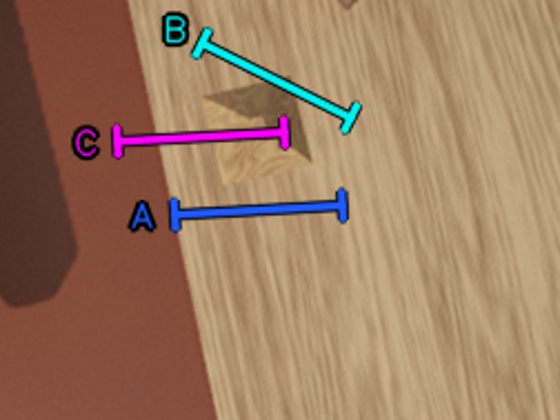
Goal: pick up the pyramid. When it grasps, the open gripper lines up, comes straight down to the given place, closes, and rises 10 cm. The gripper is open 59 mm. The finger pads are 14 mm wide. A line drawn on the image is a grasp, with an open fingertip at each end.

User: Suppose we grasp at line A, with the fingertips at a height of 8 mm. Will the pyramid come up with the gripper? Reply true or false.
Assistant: false
